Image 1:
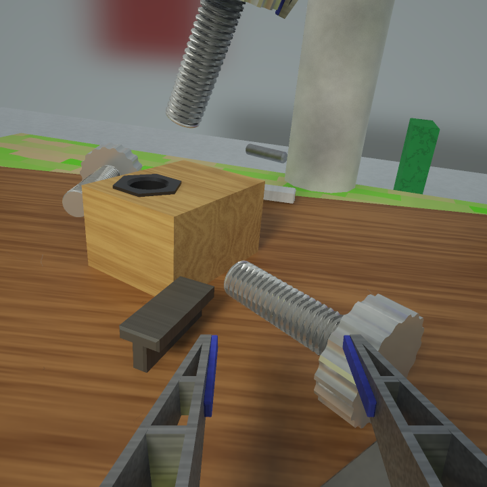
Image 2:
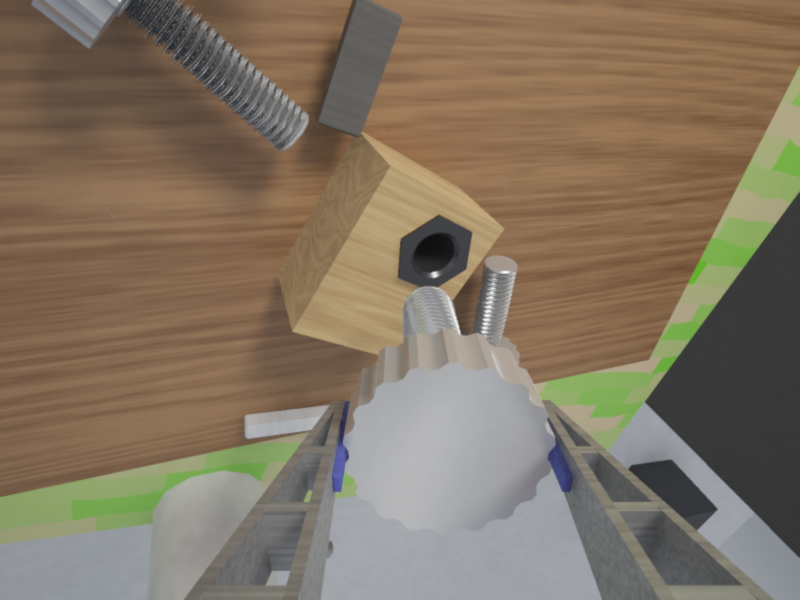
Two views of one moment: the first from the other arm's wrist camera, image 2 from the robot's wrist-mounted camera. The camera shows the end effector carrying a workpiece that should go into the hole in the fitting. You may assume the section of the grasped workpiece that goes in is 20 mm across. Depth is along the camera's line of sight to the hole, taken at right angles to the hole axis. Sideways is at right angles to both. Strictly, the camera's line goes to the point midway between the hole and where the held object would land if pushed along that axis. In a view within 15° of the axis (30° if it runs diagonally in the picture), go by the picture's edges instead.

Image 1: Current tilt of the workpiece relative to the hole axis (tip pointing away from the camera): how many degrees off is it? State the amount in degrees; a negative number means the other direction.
18
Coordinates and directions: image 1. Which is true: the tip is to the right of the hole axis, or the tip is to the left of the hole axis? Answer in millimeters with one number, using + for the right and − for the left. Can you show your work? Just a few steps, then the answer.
Tip at (182, 118), hole at (148, 183)
Gap along the axis ≈ 37.9 mm
Pushed straight in, it lands at (181, 186)
Its miss has a component of 33.1 px to the right
Scale that way ≈ 1.77 px/mm
Offset = 33.1 / 1.77 = 18.7 mm
Answer: 18.7
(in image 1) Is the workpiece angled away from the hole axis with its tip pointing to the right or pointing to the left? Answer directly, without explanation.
left
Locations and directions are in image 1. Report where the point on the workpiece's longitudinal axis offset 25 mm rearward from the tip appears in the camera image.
(197, 74)
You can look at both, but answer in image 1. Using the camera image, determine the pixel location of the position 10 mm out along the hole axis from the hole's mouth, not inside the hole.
(148, 166)
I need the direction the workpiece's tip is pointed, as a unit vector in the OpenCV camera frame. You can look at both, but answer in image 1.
[-0.39, 0.70, 0.60]
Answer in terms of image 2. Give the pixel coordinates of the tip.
(428, 308)
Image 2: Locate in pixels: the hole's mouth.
(435, 255)
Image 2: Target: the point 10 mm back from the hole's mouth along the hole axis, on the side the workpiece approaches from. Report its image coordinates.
(444, 266)
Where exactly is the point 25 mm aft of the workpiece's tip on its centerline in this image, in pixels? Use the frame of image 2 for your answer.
(432, 337)
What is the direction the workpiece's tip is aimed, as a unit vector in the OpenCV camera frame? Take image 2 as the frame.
[0.00, -0.38, 0.93]
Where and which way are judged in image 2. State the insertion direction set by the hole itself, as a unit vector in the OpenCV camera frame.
[-0.33, -0.56, 0.76]
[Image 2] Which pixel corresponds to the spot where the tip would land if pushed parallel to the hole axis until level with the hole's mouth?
(396, 260)
